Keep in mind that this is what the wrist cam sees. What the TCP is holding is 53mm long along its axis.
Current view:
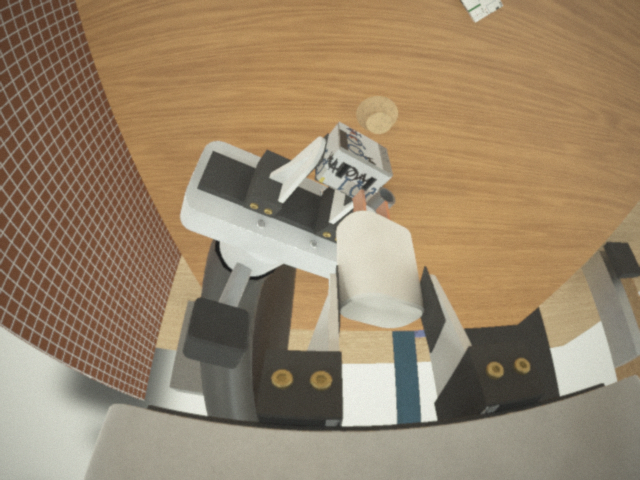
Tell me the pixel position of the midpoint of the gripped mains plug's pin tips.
(370, 199)
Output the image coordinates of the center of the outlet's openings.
(356, 177)
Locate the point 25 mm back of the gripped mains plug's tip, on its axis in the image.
(375, 245)
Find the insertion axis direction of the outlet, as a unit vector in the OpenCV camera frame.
[0.03, -0.78, 0.62]
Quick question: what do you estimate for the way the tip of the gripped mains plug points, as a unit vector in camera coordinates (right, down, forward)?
[0.03, -0.78, 0.62]
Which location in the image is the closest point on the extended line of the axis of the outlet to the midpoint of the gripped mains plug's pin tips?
(356, 179)
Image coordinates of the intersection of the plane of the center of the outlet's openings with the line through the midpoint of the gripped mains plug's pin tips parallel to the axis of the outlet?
(369, 197)
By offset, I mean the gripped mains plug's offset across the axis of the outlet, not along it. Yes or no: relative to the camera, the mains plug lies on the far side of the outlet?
Yes
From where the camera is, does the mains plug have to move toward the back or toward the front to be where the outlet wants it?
front
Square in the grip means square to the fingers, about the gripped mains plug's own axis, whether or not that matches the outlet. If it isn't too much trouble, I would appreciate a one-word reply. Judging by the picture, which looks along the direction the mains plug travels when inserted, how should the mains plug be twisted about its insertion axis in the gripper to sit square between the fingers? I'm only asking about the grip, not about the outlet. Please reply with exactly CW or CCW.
CCW
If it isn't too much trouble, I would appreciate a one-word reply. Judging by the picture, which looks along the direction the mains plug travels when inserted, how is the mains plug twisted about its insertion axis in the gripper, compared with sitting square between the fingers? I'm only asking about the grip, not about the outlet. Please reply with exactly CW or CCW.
CW
